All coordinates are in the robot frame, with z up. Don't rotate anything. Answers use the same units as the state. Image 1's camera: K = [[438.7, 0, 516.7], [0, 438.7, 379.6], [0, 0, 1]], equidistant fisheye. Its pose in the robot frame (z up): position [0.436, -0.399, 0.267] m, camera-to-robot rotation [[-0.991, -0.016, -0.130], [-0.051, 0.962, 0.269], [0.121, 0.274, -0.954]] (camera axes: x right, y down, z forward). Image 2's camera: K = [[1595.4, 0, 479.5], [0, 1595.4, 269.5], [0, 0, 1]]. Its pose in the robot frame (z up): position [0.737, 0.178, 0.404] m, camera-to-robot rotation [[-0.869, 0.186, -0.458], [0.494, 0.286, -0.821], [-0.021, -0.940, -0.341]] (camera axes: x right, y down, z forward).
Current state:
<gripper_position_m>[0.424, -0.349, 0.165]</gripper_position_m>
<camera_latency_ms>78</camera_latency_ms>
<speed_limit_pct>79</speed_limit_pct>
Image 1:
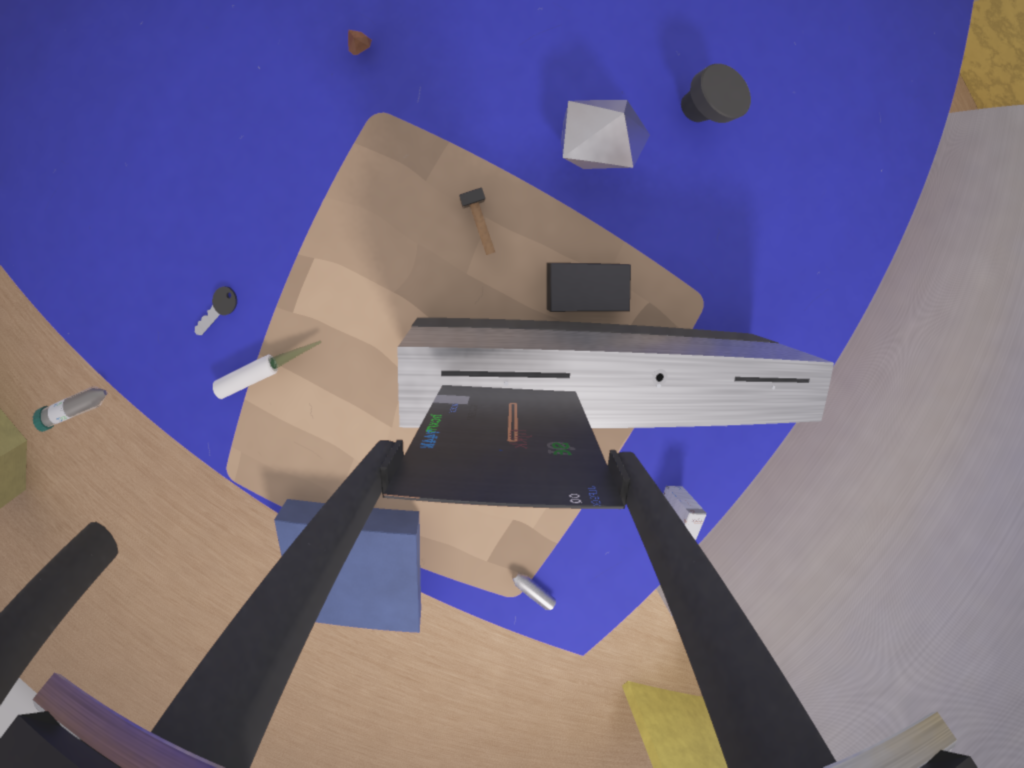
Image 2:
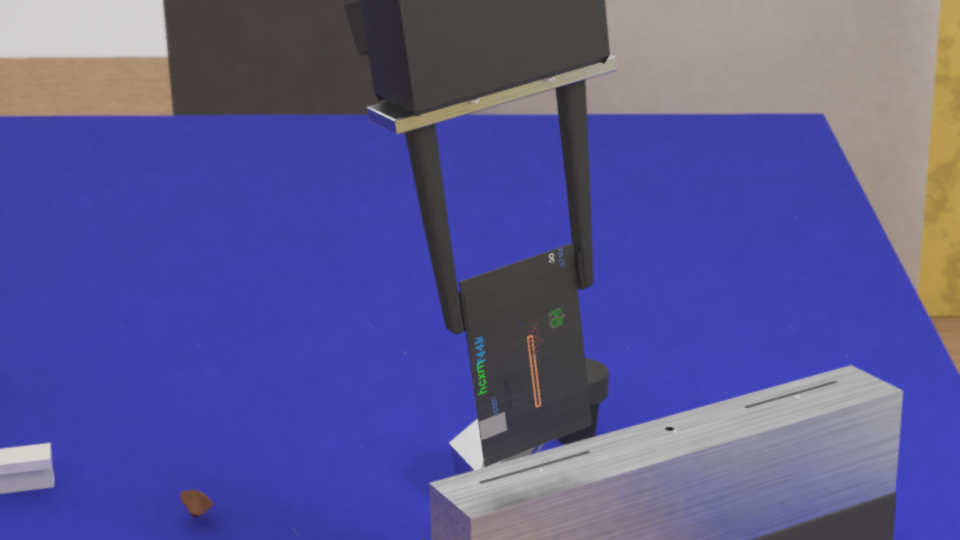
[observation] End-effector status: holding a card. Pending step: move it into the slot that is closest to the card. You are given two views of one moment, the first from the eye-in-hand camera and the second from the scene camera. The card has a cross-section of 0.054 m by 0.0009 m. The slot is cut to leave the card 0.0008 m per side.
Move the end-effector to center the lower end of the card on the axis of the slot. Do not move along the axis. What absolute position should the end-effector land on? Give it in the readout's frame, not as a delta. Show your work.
Now at [0.424, -0.349, 0.165]
Move by [0.000, -0.003, 0.000]
x: 0.424 + 0.000 = 0.424
y: -0.349 - 0.003 = -0.352
z: 0.165 + 0.000 = 0.165
Answer: [0.424, -0.352, 0.165]
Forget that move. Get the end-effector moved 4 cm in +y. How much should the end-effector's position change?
[0.000, 0.040, 0.000]
